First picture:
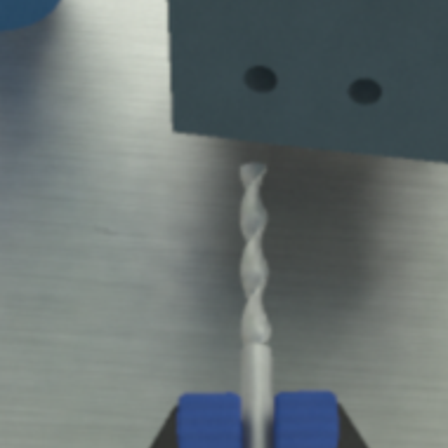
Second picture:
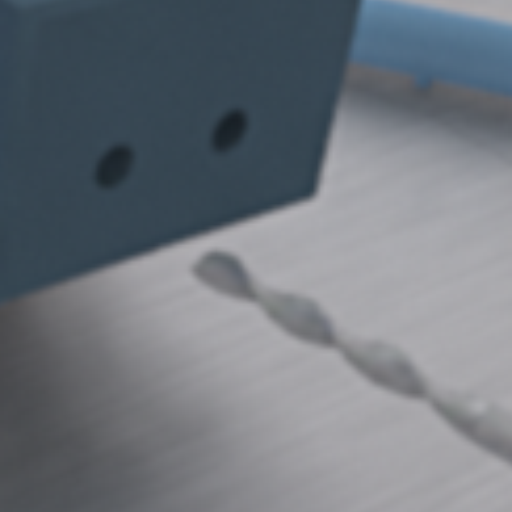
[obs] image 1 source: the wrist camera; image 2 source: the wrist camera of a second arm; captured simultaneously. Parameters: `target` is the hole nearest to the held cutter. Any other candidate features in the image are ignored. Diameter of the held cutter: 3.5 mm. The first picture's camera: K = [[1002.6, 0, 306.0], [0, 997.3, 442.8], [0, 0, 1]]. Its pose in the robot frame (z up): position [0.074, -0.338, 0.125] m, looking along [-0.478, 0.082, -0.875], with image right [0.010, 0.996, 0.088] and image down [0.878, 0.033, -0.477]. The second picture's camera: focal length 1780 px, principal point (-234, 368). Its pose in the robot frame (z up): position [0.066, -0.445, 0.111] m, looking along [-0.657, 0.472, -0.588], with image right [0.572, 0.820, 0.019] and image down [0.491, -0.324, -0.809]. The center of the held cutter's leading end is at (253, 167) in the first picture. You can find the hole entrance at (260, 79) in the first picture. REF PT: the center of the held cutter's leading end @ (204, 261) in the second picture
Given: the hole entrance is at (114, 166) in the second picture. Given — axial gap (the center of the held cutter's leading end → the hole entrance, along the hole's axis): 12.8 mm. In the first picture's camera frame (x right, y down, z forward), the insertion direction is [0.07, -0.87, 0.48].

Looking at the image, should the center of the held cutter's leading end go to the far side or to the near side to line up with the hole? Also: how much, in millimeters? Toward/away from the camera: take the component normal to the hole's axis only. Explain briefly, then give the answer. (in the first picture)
The first picture: leading end at (253, 167), hole at (260, 79)
The second picture: leading end at (204, 261), hole at (114, 166)
Let g be the gap along the axis, d the offset away from the first picture's camera, and s the offset to the right in the first picture
s ≈ 0.5 mm
In the first picture it looks 10.9 mm out along the axis: 0.66 g + 0.75 d = 10.9
In the second picture it looks 2.4 mm across the axis (down is positive): 0.81 d - 0.58 s = 2.4
Solving: g = 12.7 mm, d = 3.3 mm
Answer: 3.3 mm to the near side
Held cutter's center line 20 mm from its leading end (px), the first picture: (255, 289)
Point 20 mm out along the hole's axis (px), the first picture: (246, 190)
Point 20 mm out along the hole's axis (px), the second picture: (266, 269)
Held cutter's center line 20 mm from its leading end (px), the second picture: (390, 368)
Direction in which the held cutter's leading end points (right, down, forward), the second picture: [-0.60, -0.47, 0.65]
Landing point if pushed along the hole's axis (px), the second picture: (112, 197)
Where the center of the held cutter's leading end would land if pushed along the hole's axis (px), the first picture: (261, 99)
